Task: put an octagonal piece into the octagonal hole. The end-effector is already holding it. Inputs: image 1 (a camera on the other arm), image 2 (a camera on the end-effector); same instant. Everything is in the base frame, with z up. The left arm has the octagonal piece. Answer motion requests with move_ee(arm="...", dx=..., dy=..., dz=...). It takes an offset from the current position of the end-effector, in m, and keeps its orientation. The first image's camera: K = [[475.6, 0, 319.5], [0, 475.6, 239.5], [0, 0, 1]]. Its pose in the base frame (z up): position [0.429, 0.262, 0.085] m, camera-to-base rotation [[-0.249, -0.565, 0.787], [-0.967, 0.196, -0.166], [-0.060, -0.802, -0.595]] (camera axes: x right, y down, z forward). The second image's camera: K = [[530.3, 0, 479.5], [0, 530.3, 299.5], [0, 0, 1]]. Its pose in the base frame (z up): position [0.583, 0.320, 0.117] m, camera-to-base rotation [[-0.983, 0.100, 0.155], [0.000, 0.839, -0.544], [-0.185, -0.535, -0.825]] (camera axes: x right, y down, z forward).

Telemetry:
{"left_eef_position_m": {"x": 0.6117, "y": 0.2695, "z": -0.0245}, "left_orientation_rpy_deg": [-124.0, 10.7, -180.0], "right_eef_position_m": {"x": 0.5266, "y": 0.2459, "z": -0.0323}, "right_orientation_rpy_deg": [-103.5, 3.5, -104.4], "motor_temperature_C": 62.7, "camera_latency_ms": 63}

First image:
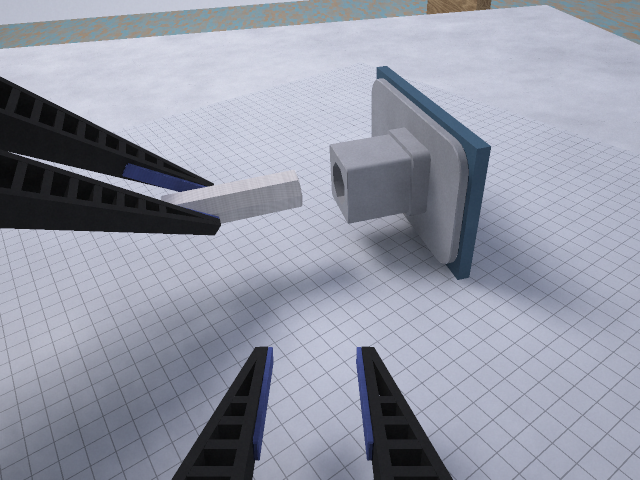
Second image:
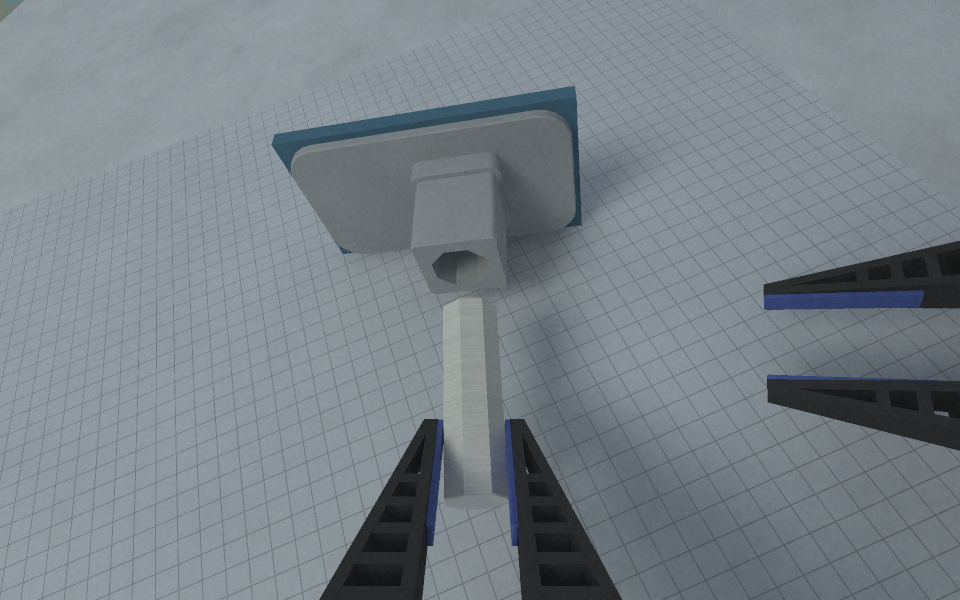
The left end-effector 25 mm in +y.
move_ee(arm="left", dx=0.0000, dy=0.0250, dz=0.0000)
